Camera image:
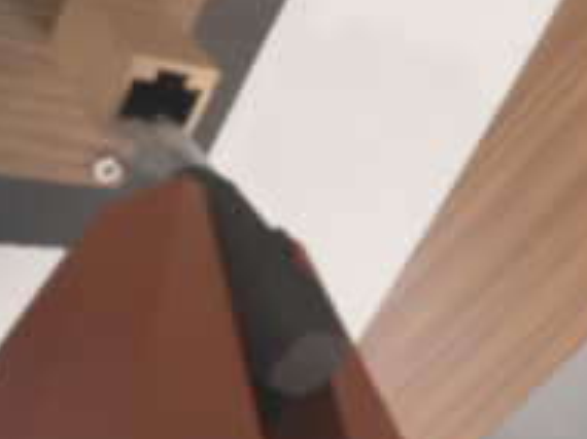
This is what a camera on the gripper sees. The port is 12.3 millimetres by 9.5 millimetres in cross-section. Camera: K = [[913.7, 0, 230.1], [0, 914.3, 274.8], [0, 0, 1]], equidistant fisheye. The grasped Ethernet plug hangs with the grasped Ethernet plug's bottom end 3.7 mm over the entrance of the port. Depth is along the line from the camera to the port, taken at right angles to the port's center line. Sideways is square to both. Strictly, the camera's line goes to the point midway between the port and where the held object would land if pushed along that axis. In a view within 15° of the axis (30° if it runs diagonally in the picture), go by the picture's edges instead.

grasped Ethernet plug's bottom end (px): [146, 147]
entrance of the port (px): [160, 104]
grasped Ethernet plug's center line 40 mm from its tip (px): [279, 324]
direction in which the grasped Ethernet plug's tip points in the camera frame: [-0.46, -0.62, 0.63]
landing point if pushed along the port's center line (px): [138, 133]
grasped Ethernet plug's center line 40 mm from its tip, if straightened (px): [262, 336]

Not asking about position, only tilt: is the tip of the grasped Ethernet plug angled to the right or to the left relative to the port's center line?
left

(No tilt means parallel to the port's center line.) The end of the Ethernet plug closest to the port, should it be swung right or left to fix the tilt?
It should be swung right.

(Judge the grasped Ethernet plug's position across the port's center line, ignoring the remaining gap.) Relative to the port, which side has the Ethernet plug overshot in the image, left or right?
Left

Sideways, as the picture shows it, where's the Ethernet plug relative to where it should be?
Too far left

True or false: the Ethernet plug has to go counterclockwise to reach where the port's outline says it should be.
True.

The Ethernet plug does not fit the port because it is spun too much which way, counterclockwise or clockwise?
clockwise

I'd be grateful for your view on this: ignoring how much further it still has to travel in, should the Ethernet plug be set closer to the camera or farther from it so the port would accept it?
closer
